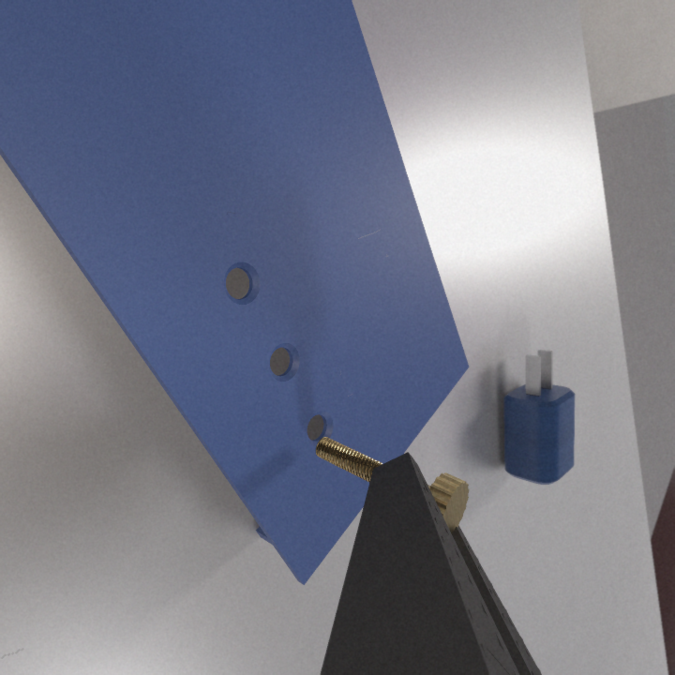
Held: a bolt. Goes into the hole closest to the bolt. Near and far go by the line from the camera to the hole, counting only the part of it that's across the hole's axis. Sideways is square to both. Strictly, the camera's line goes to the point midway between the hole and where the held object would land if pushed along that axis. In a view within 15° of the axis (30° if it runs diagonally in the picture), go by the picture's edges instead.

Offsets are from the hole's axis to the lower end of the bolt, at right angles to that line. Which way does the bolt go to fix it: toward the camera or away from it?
Away from the camera, 1.6 mm.
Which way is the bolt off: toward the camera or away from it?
Toward the camera, 1.6 mm.
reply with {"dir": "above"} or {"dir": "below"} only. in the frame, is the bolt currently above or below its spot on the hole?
{"dir": "below"}
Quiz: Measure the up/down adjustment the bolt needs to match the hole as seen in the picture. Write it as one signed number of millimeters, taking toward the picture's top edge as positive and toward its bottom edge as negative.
+3.8 mm
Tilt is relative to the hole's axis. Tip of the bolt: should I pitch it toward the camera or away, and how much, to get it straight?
Away, 11.2°
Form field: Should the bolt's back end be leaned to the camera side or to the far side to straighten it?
The back end should be leaned 11.2° to the camera side.
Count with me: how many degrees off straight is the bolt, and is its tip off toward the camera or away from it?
11.2 degrees, toward the camera.
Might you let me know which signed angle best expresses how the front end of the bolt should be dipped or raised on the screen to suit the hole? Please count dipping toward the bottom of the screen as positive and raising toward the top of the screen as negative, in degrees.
+6.0°
